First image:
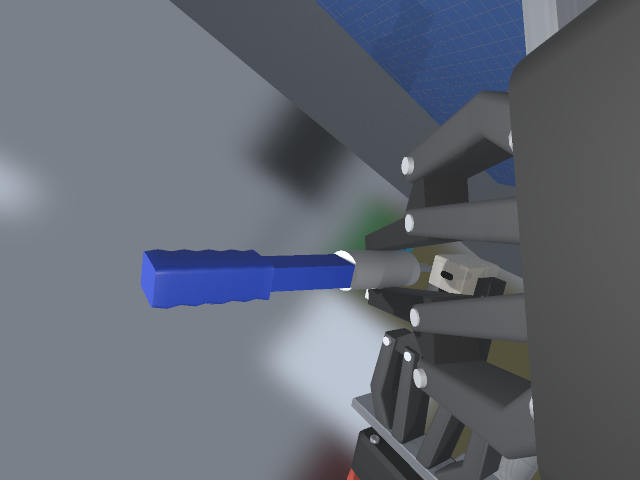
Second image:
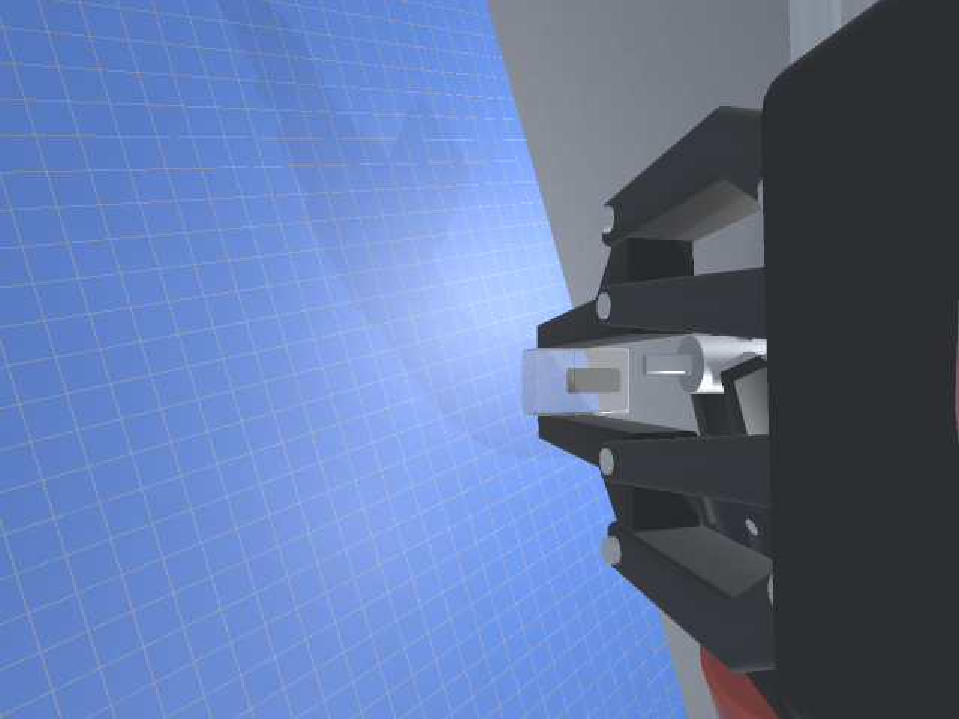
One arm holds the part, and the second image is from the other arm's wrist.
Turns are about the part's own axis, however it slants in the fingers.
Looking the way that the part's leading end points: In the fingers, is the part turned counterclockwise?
No
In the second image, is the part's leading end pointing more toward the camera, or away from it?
Toward
